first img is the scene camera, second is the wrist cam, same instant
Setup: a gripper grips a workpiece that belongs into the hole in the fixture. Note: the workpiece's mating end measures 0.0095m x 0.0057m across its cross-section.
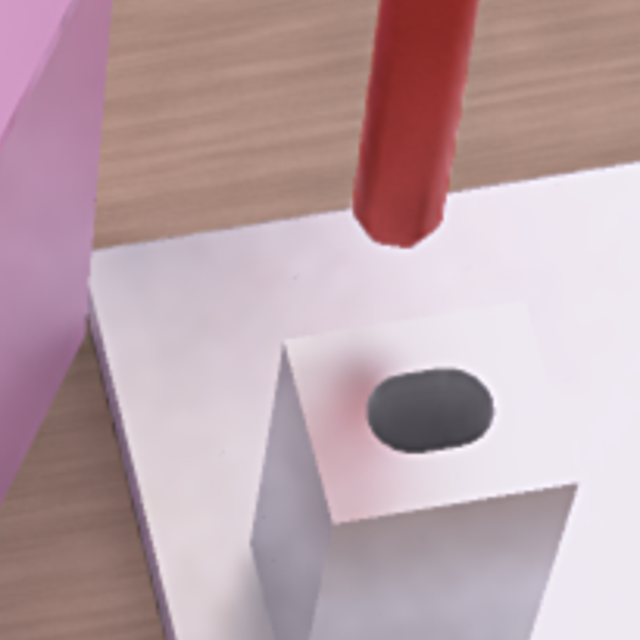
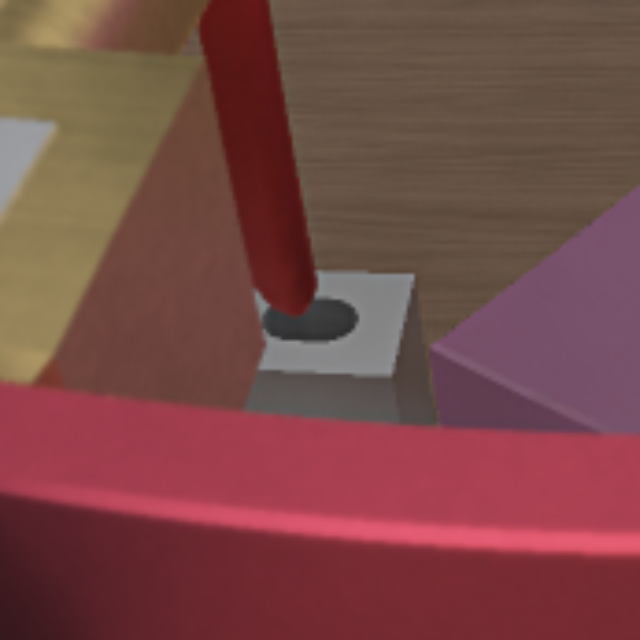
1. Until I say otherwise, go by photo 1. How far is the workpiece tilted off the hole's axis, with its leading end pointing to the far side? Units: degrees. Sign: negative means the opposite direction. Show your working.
If it were straight, the workpiece would be seen about 32° from end-on
It's seen about 36° from end-on
Its tail end leans 36 - 32 = 4° to the far side, so its leading end points to the near side
Answer: -4
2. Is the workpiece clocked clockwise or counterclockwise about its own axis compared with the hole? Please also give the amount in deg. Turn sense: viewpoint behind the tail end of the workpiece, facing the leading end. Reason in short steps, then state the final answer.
Across its leading end, its midline runs from [367, 228] to [420, 238]
Matched to the hole, that would run from [367, 237] to [420, 229]
So it's rolled about 24° clockwise
Answer: 24 degrees clockwise
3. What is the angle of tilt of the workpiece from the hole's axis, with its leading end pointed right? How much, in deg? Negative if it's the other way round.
2
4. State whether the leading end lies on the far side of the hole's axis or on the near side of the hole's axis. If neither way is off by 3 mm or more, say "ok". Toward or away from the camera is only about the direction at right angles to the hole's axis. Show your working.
Photo 1: leading end at [393, 233], hole at [430, 410]
Photo 2: leading end at [288, 304], hole at [309, 319]
Let g be the gap along the axis, d the offset away from photo 1's camera, and s the offset to the right in photo 1
s ≈ -7.7 mm
In photo 1 it looks 17.2 mm out along the axis: 0.5 g + 0.87 d + 0.02 s = 17.2
In photo 2 it looks 2.3 mm out along the axis: 0.79 g - 0.46 d + 0.41 s = 2.3
Solving: g = 13.9 mm, d = 12.0 mm
Answer: Far side
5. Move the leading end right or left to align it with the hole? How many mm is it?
7.7 mm right
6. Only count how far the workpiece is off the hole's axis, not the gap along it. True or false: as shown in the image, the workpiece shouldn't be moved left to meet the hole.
True
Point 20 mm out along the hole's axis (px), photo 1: [453, 315]
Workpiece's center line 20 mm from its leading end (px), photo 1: [411, 117]
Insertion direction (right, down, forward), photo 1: [0.00, 0.45, 0.89]
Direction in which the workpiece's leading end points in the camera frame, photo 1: [0.02, 0.51, 0.86]
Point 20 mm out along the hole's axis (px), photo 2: [289, 203]
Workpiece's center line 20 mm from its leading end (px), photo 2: [263, 181]
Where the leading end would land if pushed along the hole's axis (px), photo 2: [304, 385]
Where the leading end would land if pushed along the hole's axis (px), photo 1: [379, 301]
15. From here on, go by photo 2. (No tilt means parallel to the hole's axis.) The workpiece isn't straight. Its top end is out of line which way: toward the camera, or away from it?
toward
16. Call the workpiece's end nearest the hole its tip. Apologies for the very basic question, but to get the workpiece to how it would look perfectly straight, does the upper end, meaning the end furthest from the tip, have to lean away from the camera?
Yes
